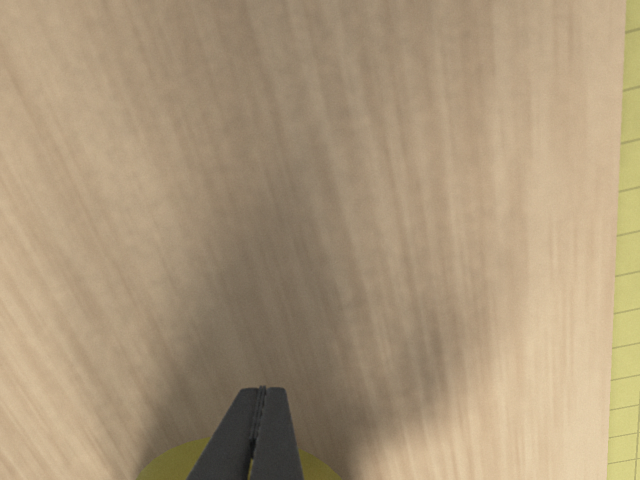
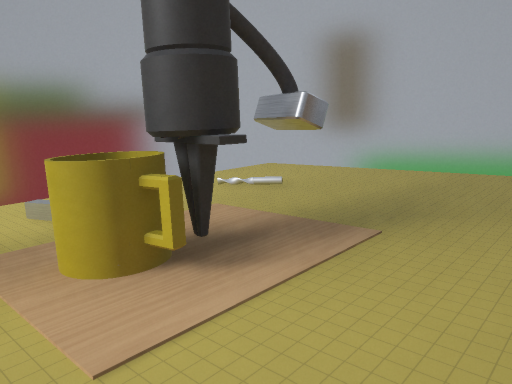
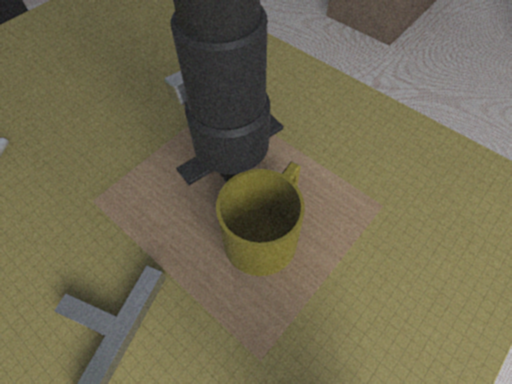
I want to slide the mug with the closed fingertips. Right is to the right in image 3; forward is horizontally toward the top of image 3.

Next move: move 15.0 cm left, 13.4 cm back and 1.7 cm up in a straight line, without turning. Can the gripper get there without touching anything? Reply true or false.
true
